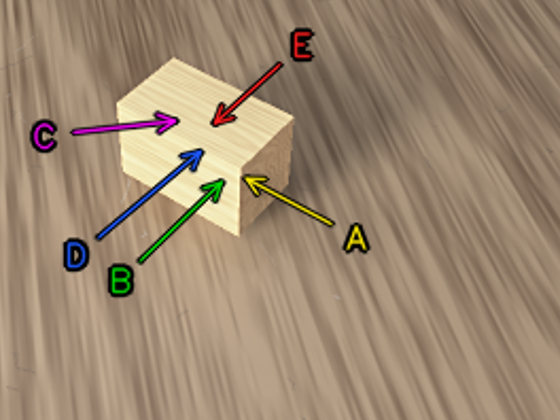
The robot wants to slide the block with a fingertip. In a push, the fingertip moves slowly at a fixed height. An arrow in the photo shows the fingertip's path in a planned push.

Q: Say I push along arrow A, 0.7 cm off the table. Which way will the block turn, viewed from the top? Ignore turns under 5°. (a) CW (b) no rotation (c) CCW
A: b
